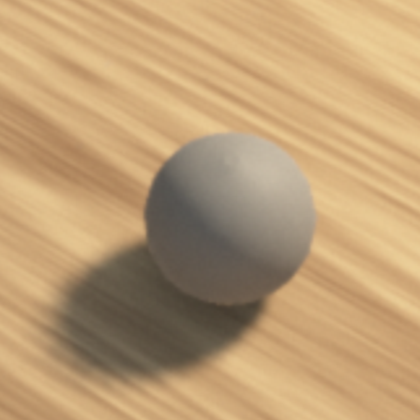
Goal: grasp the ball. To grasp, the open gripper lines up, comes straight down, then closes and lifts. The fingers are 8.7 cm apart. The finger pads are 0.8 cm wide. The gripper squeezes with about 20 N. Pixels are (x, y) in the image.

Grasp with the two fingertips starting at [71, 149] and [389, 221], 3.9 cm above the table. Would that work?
No
